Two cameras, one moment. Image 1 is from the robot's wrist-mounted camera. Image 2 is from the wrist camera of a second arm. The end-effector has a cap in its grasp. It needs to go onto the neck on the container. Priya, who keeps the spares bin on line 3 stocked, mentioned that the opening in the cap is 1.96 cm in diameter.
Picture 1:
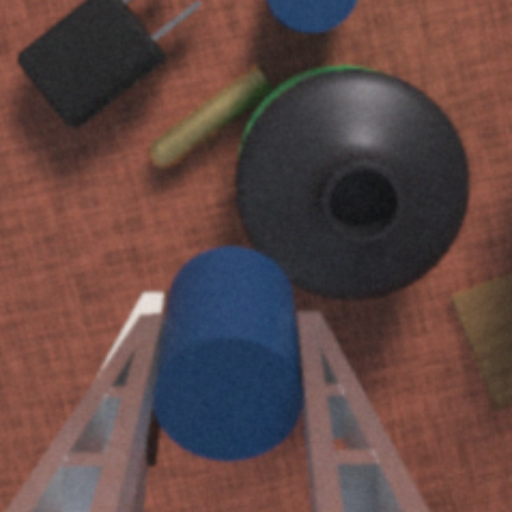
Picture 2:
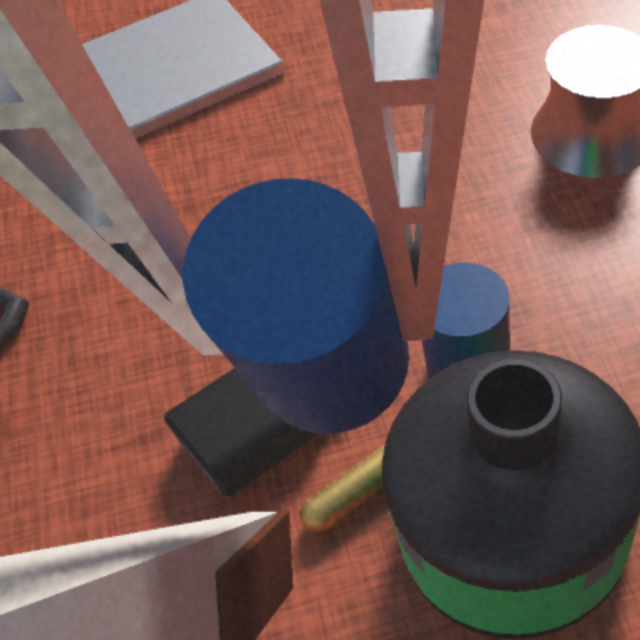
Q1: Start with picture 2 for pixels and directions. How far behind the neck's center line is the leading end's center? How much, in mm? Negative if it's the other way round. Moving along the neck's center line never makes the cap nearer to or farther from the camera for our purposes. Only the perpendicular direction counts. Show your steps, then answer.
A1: Leading end at (331, 358), neck at (514, 396)
Gap along the axis ≈ 33.4 mm
Pushed straight on, it lands at (366, 465)
Its miss has a component of 45.5 px toward the viewer
Scale that way ≈ 4.54 px/mm
Offset = 45.5 / 4.54 = 10.0 mm
So: -10.0

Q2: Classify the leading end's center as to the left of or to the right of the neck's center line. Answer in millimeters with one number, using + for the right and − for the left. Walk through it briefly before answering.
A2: Leading end at (331, 358), neck at (514, 396)
Gap along the axis ≈ 33.4 mm
Pushed straight on, it lands at (366, 465)
Its miss has a component of 157.1 px to the left
Scale that way ≈ 5.33 px/mm
Offset = 157.1 / 5.33 = 29.5 mm
So: -29.5

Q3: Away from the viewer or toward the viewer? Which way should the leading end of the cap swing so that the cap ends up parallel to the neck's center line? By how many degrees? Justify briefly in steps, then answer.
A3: Leading end at (331, 358)
30 mm back along its center line: (285, 269)
If it were straight, that would be at (283, 212)
The difference has a component of 49.9 px toward the viewer
At about 6.25 px/mm, that's 49.9 / 6.25 = 8.0 mm
Its tail end leans asin(8.0 / 30) = 15° that way, so its leading end points away from the viewer
So: toward, 15°
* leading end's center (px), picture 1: (230, 301)
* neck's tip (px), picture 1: (363, 203)
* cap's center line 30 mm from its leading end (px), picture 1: (228, 400)
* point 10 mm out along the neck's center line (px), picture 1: (368, 211)
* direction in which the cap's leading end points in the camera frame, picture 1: [-0.01, -0.36, 0.93]
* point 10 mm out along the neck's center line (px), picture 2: (513, 366)
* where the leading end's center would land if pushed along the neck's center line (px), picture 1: (235, 261)
